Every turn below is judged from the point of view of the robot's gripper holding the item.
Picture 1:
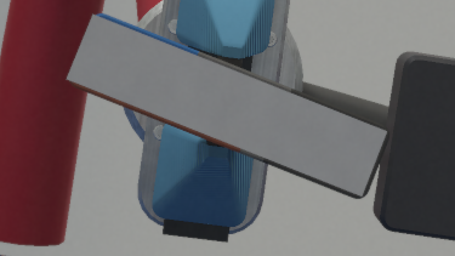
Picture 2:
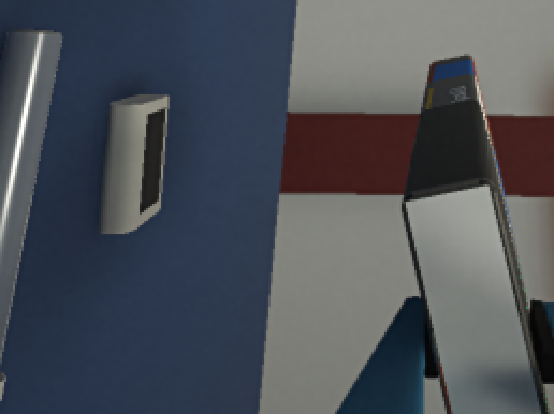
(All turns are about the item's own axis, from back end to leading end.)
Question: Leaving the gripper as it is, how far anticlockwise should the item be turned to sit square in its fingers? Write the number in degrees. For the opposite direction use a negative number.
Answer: -14
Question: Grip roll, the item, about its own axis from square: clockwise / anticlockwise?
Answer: Anticlockwise
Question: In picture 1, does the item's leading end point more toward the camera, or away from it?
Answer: Toward
